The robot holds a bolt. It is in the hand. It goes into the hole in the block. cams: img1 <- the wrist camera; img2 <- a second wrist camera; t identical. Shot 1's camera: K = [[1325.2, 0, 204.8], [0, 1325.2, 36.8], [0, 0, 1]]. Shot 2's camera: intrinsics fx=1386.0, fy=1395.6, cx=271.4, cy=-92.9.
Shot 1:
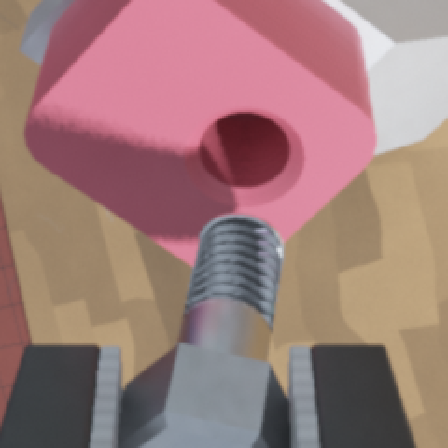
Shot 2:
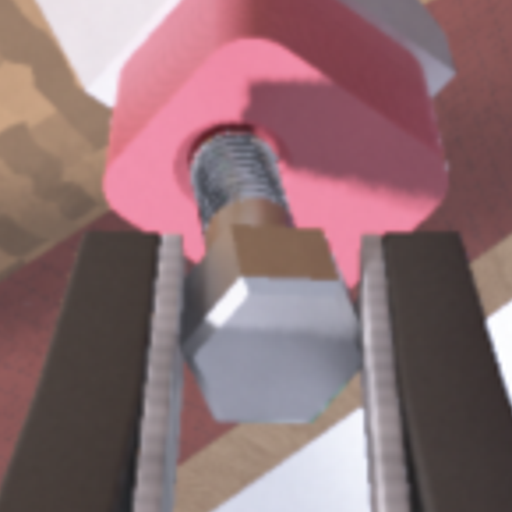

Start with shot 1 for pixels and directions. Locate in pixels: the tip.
[242, 242]

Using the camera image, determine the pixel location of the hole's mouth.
[244, 158]

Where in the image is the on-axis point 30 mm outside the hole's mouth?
[243, 297]

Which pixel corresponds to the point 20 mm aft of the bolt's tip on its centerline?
[222, 352]

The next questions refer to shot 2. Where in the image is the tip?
[233, 168]

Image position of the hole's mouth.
[233, 167]

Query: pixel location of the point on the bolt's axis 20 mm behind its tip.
[254, 254]

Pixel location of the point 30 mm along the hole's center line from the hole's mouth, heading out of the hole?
[234, 316]

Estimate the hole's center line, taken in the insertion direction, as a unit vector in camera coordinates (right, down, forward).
[-0.03, -0.44, 0.90]

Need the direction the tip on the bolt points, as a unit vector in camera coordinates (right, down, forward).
[-0.15, -0.35, 0.93]

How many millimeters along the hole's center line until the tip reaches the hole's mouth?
9.9 mm

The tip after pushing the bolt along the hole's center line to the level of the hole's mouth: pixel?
[233, 125]

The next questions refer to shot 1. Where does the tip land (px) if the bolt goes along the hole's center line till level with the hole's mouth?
[242, 200]

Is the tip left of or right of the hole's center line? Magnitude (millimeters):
0.2 mm left

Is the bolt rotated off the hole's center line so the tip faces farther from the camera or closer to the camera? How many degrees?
6 deg closer

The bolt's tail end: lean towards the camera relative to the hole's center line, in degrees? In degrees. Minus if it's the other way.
-6

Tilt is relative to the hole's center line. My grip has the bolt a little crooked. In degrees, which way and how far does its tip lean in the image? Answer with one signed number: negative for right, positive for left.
-7°

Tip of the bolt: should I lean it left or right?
Left.

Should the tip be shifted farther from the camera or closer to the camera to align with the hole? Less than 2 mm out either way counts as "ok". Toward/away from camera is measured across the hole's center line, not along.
closer

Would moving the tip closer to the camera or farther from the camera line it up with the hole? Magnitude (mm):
7.3 mm closer
